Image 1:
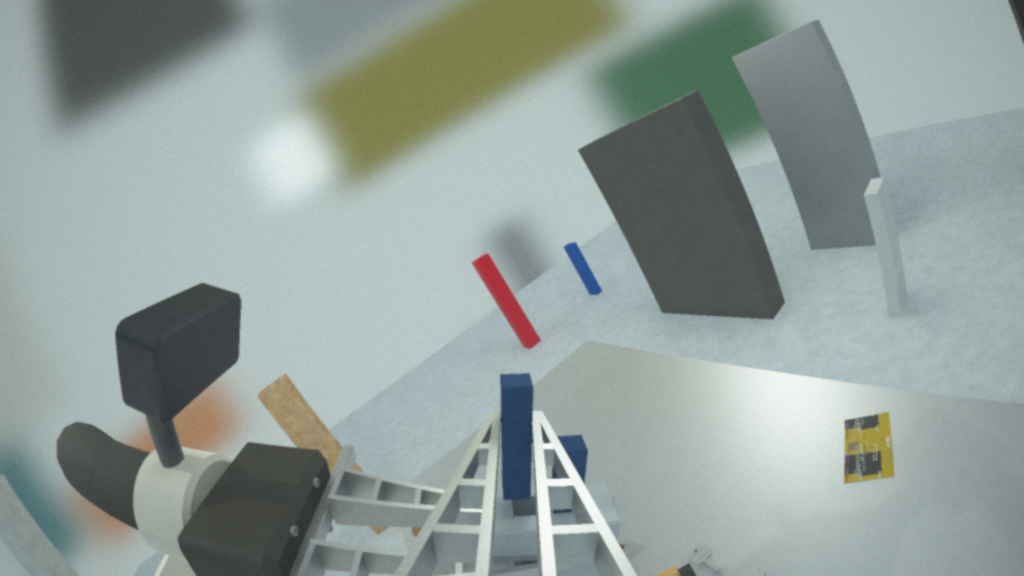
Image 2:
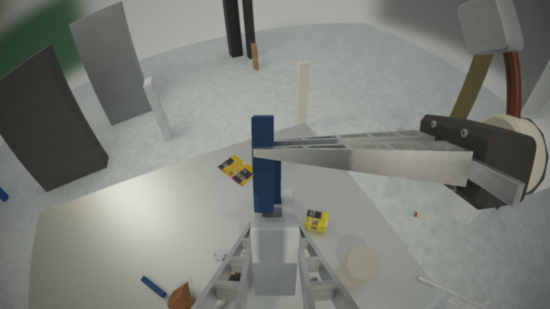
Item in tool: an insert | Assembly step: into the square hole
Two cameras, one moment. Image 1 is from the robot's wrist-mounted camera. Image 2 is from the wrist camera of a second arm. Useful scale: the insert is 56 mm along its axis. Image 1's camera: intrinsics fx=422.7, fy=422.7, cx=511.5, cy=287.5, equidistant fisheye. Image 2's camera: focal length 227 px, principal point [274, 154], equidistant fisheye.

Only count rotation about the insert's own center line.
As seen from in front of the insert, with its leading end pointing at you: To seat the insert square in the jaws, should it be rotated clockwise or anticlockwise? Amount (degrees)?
anticlockwise, 5°
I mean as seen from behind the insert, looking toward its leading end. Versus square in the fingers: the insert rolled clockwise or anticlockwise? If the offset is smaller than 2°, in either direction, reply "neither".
anticlockwise
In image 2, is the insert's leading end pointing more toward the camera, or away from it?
away
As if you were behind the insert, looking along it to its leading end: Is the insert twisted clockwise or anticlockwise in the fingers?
anticlockwise
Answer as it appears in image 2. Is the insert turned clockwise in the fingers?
no
